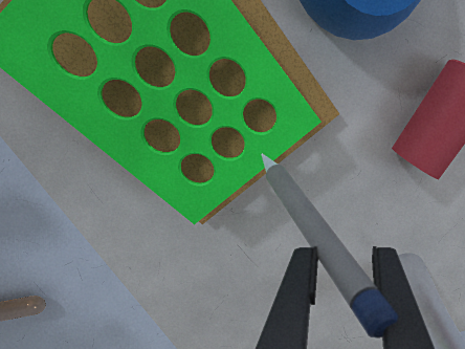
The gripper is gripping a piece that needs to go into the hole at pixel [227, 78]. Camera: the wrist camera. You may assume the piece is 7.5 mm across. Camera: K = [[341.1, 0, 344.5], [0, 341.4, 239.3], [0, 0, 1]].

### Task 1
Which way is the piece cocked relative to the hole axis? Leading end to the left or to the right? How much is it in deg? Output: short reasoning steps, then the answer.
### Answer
Leading end at (262, 154)
50 mm back along its center line: (313, 226)
If it were straight, that would be at (263, 214)
The difference has a component of 48.6 px to the right
At about 3.7 px/mm, that's 48.6 / 3.7 = 13.1 mm
Its tail end leans asin(13.1 / 50) = 15° that way, so its leading end points to the left
So: 15° left
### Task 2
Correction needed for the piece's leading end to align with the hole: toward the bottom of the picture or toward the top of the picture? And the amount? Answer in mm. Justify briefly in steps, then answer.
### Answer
Leading end at (262, 154), hole at (227, 78)
Gap along the axis ≈ 33.6 mm
Pushed straight in, it lands at (262, 131)
Its miss has a component of 54.5 px toward the bottom of the picture
Scale that way ≈ 2.39 px/mm
Offset = 54.5 / 2.39 = 22.8 mm
So: 22.8 mm up
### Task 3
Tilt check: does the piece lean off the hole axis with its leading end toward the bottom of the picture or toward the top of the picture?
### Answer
Up
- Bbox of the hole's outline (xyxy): [208, 58, 245, 97]
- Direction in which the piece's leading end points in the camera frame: [-0.45, -0.58, 0.68]
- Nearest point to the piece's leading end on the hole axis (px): (219, 91)
